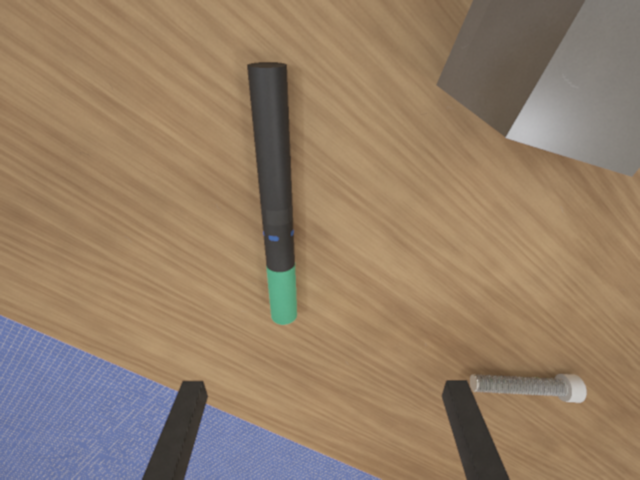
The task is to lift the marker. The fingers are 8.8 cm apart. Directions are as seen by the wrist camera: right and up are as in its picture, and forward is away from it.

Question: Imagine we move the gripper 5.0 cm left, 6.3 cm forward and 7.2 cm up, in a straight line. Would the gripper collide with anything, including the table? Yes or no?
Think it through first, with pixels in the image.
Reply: Path of the gripper's tip: (324, 388) to (231, 210)
Height above the table: 8.6 cm to -0.5 cm
After 10.2 cm, a finger hits the table at (331, 208).
Answer: Yes

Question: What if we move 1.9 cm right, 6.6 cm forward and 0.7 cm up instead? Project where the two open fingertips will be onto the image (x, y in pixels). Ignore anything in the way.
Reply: (278, 327) and (437, 326)

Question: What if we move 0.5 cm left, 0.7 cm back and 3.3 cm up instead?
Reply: (185, 302) and (435, 301)

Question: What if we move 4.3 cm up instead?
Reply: (206, 273) and (443, 272)

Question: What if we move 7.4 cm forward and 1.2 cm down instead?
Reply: (246, 356) and (399, 356)

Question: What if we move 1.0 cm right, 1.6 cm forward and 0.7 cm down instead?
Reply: (241, 389) and (453, 389)

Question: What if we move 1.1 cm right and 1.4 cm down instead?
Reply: (236, 427) and (474, 427)
